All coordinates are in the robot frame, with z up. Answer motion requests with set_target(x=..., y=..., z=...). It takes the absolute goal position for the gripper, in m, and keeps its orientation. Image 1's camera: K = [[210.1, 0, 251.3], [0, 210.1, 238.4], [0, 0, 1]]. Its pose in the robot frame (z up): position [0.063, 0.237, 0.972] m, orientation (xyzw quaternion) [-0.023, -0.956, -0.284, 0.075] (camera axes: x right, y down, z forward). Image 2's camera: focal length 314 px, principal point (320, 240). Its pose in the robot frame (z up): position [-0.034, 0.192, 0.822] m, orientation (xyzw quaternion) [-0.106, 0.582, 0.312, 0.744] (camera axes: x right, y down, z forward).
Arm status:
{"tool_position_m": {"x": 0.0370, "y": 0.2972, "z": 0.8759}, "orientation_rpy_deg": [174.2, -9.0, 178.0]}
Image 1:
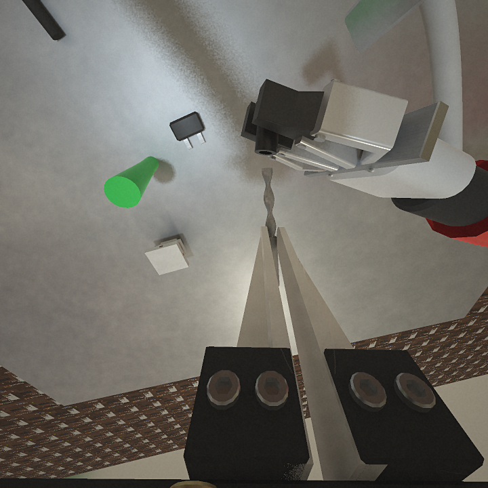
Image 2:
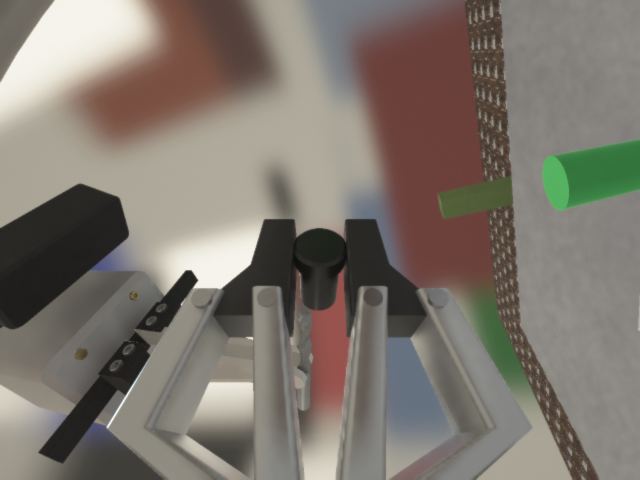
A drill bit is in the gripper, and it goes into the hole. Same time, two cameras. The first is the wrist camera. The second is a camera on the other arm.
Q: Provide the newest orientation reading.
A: [174.2, -9.0, 178.0]
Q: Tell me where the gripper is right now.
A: {"x": 0.0370, "y": 0.2972, "z": 0.8759}
